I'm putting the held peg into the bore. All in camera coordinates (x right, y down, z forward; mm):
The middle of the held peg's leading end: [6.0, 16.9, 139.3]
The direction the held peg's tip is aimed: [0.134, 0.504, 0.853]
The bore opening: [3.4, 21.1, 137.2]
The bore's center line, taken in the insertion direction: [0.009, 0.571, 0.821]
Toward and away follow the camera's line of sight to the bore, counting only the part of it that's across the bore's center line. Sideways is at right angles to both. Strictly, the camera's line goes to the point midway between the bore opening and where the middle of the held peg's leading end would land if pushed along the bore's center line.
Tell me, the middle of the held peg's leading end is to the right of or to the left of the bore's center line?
Right
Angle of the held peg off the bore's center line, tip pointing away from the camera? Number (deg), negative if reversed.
4.6
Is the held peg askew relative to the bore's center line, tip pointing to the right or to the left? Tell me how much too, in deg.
Right, 6.9°
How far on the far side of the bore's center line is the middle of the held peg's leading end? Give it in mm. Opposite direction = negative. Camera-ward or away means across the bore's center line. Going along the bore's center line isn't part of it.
4.8
